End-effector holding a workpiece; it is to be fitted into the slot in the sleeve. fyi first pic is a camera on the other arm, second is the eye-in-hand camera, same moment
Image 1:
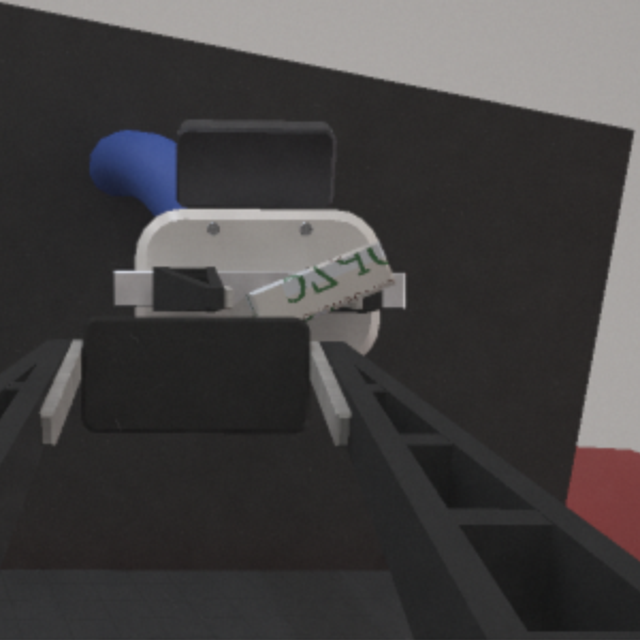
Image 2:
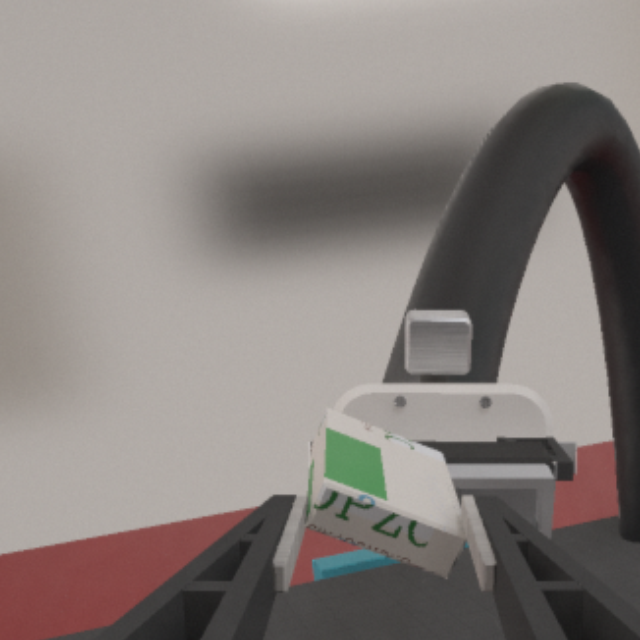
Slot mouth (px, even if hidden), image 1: (196,375)
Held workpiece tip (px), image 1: (323,288)
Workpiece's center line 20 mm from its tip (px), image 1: (306,296)
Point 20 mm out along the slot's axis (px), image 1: (196,375)
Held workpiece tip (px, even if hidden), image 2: (377,448)
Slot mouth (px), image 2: (481,509)
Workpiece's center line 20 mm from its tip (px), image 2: (381,478)
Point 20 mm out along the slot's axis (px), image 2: (490,544)
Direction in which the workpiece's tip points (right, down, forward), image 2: [-0.08, -0.39, 0.92]
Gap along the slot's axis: 5.0 mm
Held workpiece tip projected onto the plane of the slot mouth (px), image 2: (377,441)
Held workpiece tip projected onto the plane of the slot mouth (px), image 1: (326,285)
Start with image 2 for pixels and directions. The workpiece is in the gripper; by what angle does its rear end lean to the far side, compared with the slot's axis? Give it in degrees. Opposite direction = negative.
0
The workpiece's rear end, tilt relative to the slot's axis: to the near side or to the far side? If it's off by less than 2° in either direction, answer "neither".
neither
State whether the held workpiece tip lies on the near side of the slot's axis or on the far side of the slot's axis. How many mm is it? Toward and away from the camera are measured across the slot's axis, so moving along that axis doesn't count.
Near side, 20.5 mm
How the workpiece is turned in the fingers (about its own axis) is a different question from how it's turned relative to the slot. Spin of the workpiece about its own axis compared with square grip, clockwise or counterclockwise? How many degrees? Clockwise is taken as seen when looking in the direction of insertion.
Clockwise, 23°
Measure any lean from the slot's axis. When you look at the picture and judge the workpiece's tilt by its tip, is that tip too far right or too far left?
The tip is too far left.
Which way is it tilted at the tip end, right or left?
left
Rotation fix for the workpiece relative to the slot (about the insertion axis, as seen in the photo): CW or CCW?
CCW
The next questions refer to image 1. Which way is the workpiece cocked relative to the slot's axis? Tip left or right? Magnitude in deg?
Right, 3°
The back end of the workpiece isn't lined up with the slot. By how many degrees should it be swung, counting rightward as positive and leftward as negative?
+3°
